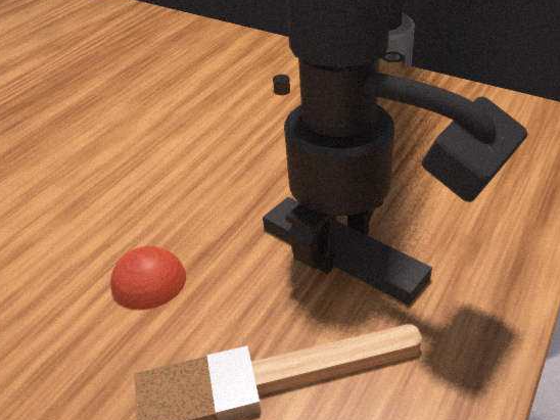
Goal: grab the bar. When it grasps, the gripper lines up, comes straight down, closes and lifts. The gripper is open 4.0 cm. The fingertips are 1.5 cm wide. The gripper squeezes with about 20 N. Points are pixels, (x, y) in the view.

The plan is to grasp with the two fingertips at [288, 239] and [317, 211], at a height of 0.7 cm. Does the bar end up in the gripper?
Yes.
